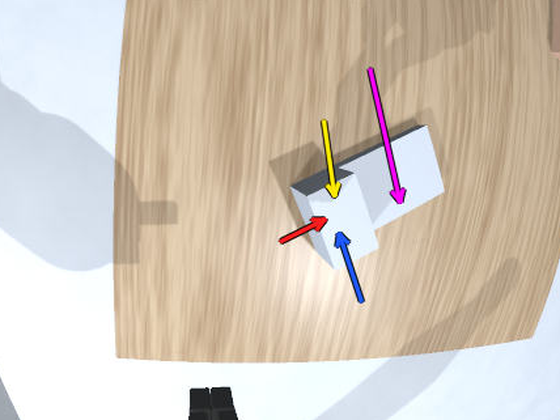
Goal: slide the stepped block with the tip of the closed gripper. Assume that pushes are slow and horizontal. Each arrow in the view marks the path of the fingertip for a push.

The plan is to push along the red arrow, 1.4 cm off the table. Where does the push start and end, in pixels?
From (281, 241) to (324, 219)

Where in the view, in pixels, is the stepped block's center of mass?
(360, 199)

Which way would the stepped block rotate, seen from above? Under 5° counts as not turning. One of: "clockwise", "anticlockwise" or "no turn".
no turn
